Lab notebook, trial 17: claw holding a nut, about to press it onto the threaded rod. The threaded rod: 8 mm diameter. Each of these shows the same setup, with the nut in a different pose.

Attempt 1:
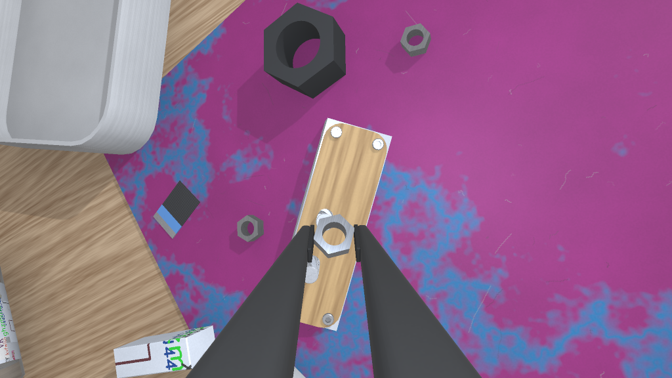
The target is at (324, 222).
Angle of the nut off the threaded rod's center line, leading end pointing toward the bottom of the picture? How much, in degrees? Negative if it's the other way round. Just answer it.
25
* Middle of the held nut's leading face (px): (333, 238)
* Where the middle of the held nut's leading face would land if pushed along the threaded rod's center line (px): (333, 227)
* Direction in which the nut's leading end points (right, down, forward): [-0.04, 0.41, 0.91]

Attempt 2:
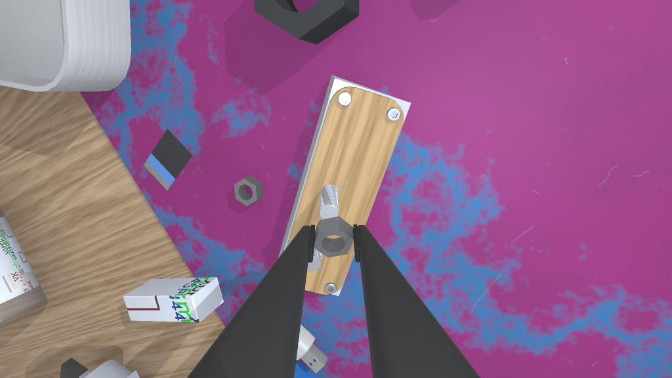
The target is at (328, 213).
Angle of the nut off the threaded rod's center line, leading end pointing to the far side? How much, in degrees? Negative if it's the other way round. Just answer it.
-16
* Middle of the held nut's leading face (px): (333, 230)
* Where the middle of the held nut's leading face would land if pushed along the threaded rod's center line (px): (333, 214)
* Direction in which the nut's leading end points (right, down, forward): [-0.03, -0.59, 0.80]

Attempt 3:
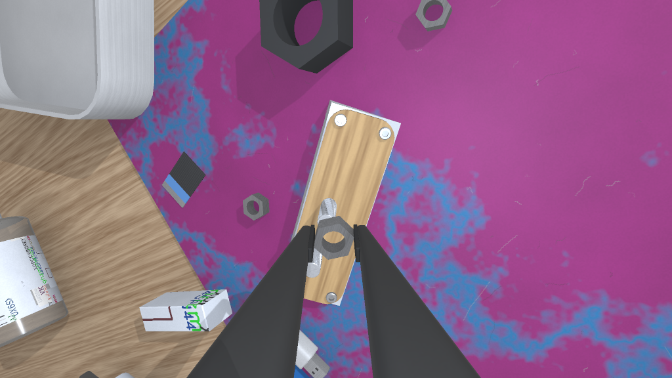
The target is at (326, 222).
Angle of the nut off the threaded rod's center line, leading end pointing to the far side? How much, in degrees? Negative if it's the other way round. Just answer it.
-4
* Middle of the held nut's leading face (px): (333, 233)
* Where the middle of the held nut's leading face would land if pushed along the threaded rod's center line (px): (336, 208)
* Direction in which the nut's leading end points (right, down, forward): [-0.01, -0.34, 0.94]

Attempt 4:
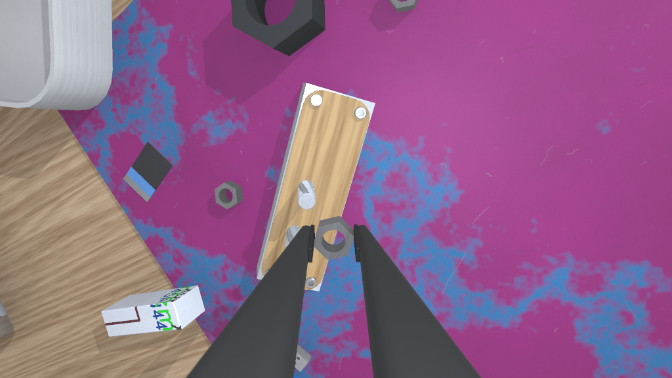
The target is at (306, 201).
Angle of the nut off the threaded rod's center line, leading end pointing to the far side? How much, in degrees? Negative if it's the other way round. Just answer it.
1
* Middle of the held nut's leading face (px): (334, 233)
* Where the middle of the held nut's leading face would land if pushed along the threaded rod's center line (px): (328, 208)
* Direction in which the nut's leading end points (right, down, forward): [0.03, -0.25, 0.97]

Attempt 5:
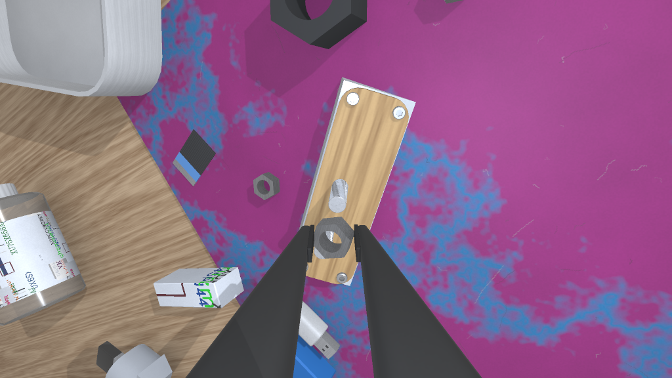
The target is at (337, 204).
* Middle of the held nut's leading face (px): (336, 233)
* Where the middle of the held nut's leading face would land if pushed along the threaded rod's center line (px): (340, 204)
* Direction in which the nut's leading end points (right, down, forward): [0.31, -0.32, 0.89]

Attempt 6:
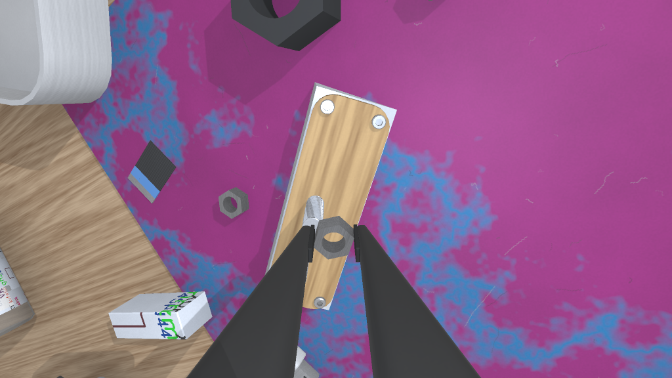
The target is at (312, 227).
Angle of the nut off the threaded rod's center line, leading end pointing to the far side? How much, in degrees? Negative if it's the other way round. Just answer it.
-5
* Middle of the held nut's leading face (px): (333, 232)
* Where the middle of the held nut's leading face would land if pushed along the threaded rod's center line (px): (333, 224)
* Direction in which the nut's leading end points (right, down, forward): [-0.02, -0.42, 0.91]
